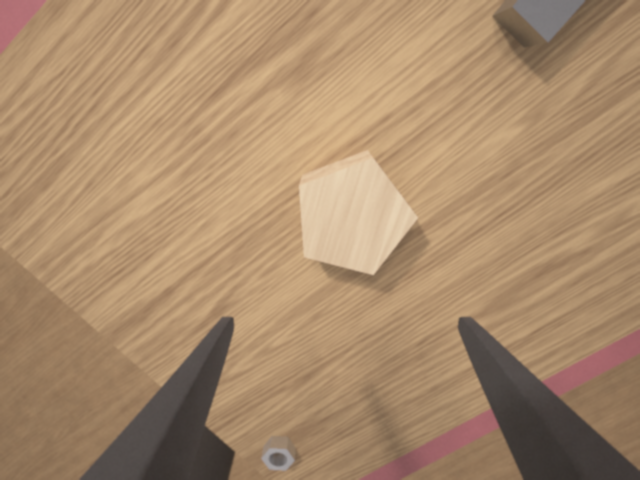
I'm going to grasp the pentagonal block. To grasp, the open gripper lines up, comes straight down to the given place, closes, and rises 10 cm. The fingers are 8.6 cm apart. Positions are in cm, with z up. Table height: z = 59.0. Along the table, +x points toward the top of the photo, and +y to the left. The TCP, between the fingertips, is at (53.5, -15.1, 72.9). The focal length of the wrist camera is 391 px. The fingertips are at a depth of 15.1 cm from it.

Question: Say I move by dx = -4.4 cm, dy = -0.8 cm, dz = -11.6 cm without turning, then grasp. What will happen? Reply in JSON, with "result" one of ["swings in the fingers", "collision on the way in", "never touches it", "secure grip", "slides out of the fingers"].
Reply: {"result": "never touches it"}

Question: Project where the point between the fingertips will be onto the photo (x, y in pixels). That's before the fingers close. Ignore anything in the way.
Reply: (348, 285)
